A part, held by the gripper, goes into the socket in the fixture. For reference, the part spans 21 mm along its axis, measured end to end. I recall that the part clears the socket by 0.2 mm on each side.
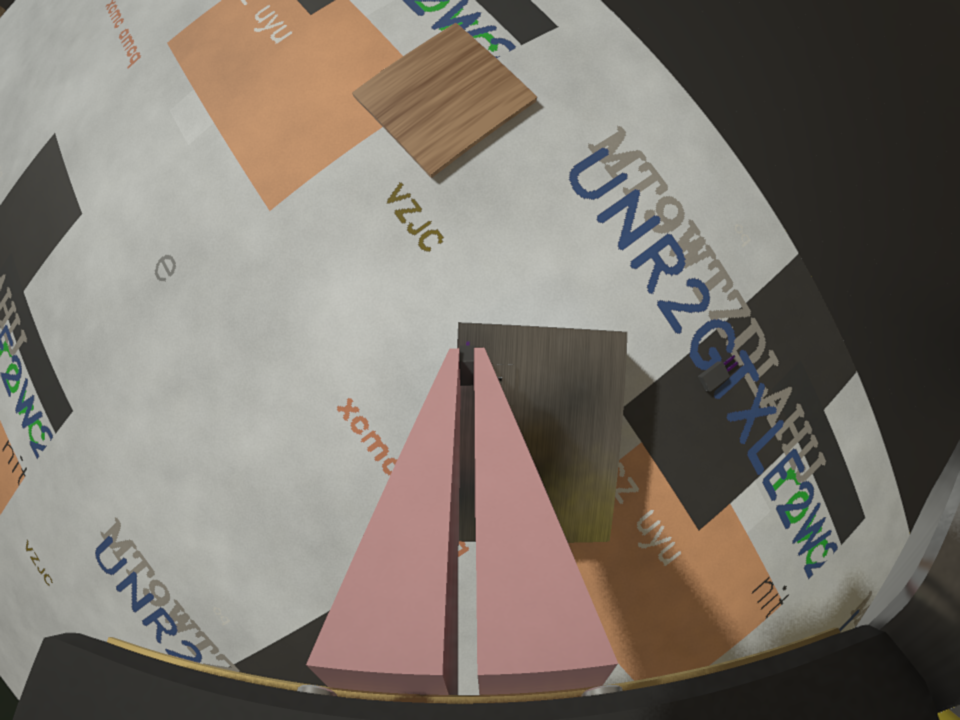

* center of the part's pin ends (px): [468, 347]
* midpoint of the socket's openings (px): [499, 384]
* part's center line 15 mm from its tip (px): [467, 365]
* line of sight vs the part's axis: 21°
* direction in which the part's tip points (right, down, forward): [-0.01, -0.37, 0.93]
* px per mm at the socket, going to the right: 2.8
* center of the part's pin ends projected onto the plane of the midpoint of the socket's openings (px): [467, 347]
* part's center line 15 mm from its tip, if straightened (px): [468, 348]
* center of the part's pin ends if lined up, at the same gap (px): [501, 386]
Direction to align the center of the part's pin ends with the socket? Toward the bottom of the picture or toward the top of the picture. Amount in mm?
12.9 mm down
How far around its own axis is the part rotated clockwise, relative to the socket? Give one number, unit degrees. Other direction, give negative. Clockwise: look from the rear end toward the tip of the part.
-5
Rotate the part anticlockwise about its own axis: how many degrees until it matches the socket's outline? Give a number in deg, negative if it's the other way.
-5
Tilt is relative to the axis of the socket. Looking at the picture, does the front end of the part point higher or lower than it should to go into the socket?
higher
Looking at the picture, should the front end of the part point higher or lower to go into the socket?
lower
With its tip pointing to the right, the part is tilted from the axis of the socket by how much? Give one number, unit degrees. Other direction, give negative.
1
